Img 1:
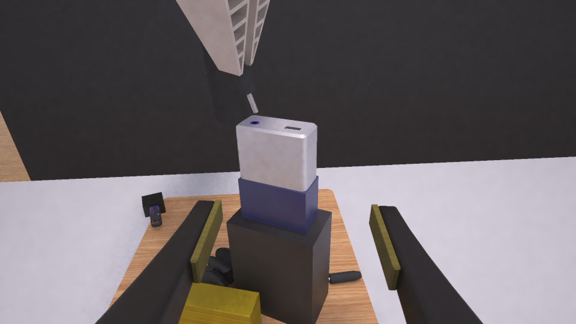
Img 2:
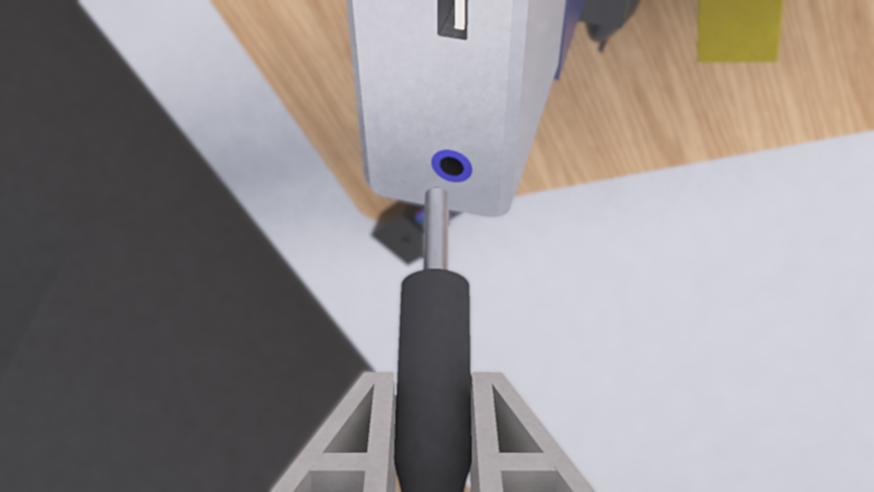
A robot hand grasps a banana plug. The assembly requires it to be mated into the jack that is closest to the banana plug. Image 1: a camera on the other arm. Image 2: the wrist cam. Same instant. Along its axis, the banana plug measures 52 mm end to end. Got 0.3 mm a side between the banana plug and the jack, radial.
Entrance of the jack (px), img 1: (254, 122)
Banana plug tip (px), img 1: (256, 112)
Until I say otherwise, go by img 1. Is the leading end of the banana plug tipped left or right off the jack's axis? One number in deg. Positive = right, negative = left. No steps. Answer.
16
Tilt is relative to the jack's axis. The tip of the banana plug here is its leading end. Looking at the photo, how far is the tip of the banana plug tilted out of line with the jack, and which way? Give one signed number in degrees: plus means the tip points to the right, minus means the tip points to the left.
16°
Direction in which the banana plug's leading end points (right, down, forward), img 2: [0.01, -0.83, 0.55]
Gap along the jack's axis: 8.8 mm
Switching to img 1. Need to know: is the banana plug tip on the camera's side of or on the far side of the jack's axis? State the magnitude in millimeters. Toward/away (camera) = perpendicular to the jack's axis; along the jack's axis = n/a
Camera's side, 0.9 mm
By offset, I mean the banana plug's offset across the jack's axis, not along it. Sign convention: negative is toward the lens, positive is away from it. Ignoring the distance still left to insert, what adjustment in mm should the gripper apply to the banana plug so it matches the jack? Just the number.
0.9
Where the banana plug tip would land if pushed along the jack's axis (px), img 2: (451, 158)
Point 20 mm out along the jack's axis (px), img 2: (417, 248)
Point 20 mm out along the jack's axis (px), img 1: (252, 97)
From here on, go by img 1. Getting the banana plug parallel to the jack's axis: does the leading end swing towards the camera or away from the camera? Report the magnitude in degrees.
Towards, 9°
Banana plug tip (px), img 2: (436, 192)
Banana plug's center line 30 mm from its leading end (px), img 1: (242, 76)
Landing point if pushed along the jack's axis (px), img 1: (256, 123)
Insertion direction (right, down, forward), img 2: [0.29, -0.71, 0.65]
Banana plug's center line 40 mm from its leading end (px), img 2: (433, 424)
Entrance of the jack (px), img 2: (451, 166)
